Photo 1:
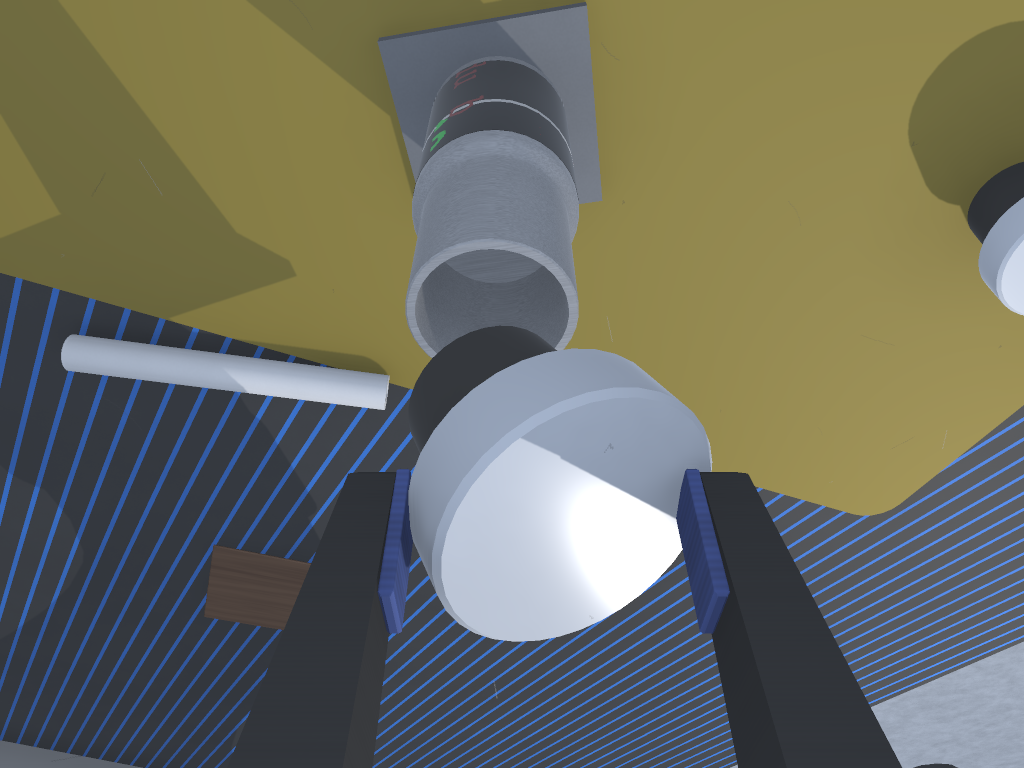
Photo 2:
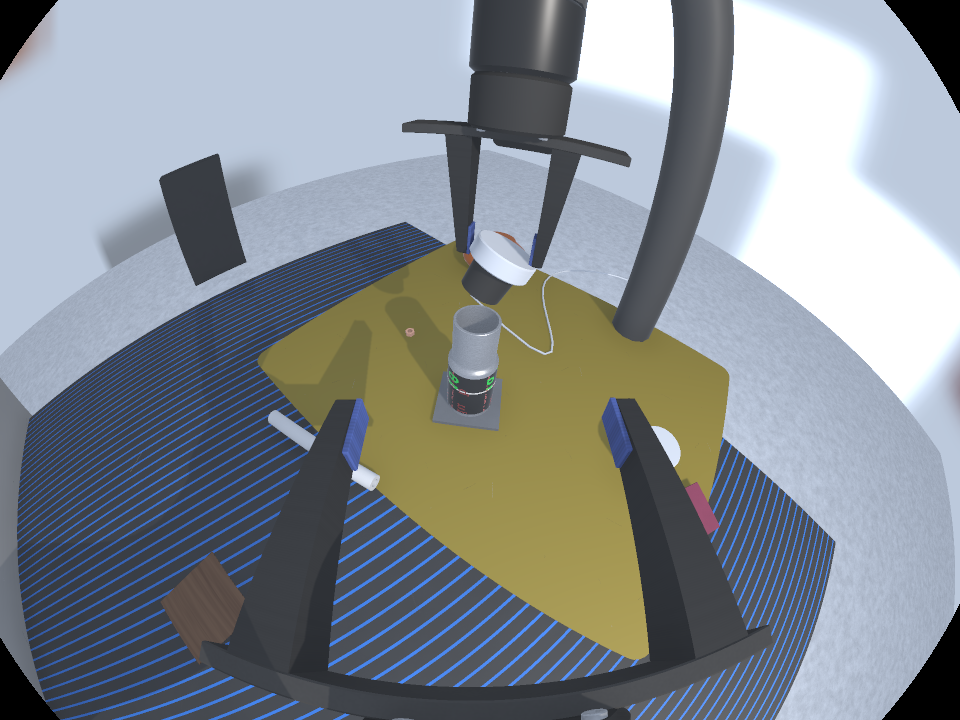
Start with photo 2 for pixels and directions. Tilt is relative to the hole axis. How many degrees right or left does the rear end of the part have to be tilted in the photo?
25° left.

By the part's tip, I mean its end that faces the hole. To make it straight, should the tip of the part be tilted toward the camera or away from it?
The tip should be tilted 6° away from the camera.
